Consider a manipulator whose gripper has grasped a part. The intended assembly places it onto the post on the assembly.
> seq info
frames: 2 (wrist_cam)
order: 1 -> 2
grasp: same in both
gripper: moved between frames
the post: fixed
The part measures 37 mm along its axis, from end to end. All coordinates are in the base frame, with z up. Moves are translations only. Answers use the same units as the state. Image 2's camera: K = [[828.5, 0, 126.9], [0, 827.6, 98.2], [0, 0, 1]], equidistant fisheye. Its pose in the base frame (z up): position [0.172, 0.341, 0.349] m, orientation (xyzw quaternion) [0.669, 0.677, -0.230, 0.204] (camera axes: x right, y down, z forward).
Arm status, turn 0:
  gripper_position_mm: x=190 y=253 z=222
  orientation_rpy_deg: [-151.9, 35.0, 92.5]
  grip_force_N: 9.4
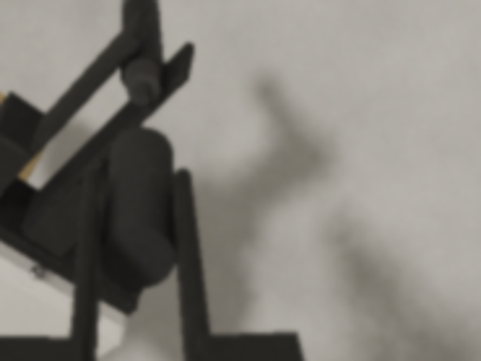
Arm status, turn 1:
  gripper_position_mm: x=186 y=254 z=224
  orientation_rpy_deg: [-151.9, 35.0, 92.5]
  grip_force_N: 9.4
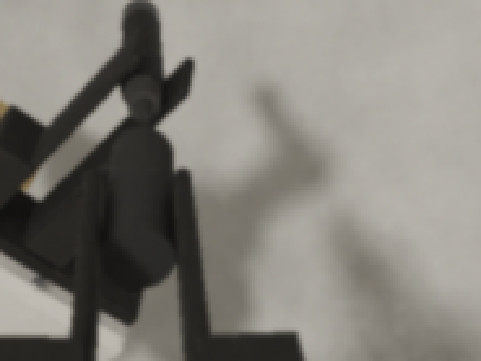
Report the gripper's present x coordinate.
186
